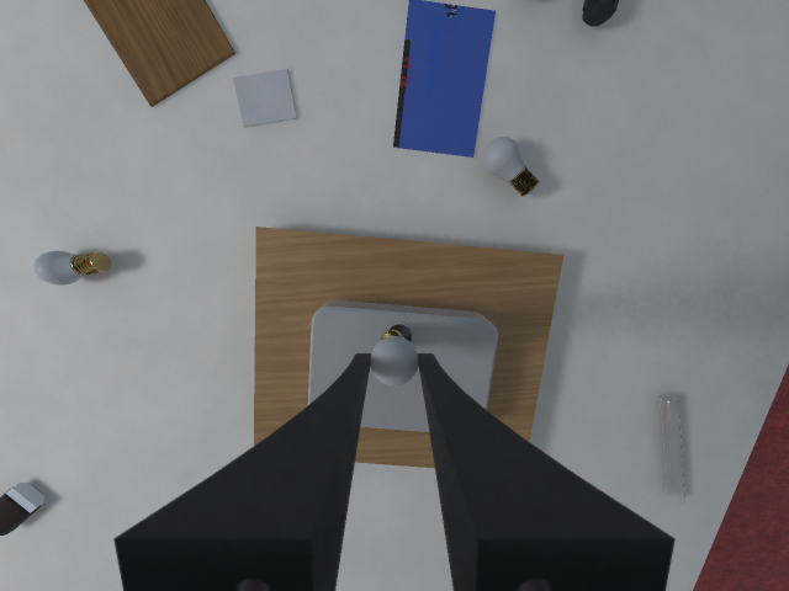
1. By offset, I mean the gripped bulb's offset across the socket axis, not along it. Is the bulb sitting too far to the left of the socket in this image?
Yes
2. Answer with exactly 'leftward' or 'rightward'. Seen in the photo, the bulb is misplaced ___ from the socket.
leftward
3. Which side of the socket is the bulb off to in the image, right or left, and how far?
Left, 4.0 mm
